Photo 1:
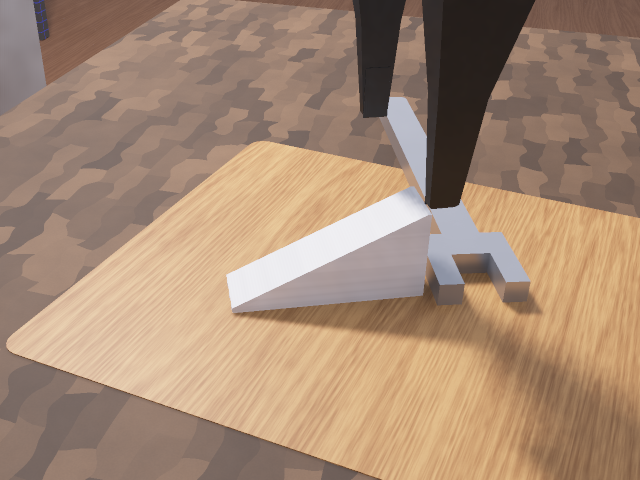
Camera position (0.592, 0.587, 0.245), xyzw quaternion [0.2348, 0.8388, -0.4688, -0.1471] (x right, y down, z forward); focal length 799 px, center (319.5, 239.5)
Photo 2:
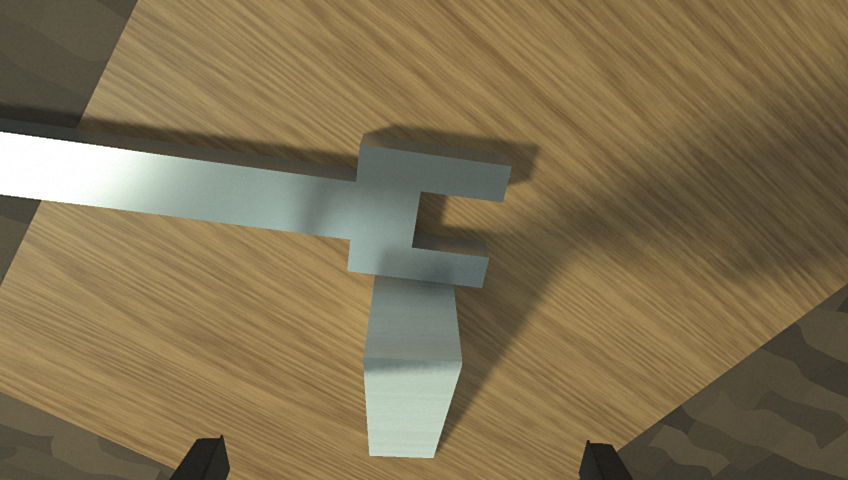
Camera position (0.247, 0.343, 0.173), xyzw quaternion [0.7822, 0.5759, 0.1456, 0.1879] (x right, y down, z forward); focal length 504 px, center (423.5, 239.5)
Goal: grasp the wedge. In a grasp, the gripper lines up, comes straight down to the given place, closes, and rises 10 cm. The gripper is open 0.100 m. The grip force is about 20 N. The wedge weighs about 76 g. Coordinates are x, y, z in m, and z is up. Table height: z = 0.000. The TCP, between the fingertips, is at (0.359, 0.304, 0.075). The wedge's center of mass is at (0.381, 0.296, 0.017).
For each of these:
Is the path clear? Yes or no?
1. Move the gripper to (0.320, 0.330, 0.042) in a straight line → Yes
